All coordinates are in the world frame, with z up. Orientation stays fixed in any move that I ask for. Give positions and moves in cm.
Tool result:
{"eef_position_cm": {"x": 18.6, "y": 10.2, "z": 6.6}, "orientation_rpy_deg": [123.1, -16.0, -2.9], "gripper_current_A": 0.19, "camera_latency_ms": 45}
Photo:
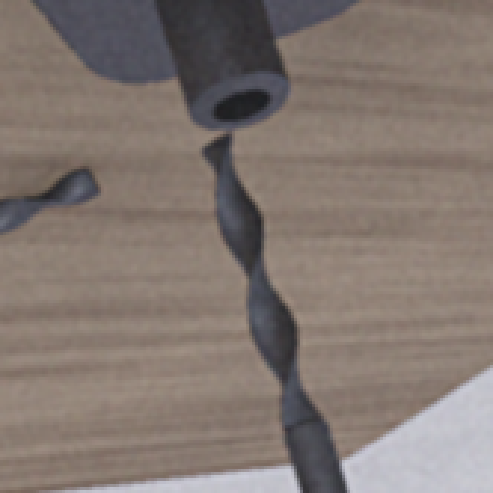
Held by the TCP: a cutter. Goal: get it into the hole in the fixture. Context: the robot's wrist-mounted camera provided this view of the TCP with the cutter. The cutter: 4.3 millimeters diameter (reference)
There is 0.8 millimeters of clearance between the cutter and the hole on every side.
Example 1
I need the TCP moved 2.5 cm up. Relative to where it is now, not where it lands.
{"x": 0.0, "y": 0.0, "z": 2.5}

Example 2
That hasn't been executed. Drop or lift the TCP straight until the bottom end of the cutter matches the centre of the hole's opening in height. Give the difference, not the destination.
{"x": 0.0, "y": 0.0, "z": -0.3}
